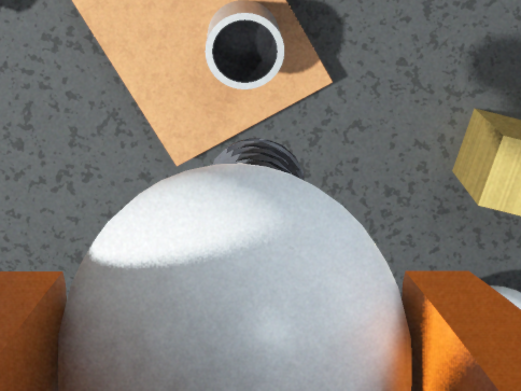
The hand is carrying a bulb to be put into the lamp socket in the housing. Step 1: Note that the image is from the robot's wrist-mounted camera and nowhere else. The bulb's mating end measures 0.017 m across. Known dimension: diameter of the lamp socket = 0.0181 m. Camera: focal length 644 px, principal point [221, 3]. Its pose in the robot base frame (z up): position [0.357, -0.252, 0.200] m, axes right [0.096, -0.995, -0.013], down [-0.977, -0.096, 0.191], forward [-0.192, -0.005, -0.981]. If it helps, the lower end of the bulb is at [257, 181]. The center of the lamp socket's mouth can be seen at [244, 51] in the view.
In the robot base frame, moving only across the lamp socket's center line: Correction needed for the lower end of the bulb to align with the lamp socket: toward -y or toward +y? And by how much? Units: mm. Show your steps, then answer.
Move to the right ≈ -0.3 mm, along [0.18, -0.98, 0.00]
Move away from the viewer ≈ -4.4 mm, along [-0.98, -0.18, 0.00]
y: -0.3 × -0.98 + -4.4 × -0.18 = 1.1 mm
So: +y, 1.1 mm
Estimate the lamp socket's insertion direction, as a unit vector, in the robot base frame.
[0.00, 0.00, -1.00]
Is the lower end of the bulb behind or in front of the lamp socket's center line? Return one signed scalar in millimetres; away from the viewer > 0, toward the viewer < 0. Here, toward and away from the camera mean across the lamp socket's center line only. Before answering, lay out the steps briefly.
Leading end at [257, 181], lamp socket at [244, 51]
Gap along the axis ≈ 68.9 mm
Pushed straight in, it lands at [247, 66]
Its miss has a component of 15.5 px away from the viewer
Scale that way ≈ 3.48 px/mm
Offset = 15.5 / 3.48 = 4.5 mm
So: 4.5
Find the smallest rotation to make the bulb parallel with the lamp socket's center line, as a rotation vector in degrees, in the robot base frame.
[6, 0, 0]
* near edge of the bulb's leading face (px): [253, 139]
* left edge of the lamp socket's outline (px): [212, 54]
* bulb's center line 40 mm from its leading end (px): [233, 343]
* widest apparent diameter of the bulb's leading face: 89 px
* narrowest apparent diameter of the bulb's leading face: 81 px
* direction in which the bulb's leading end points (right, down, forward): [0.12, -0.19, 0.98]
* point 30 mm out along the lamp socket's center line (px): [247, 86]
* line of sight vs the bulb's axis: 26 deg
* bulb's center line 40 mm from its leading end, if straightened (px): [271, 346]
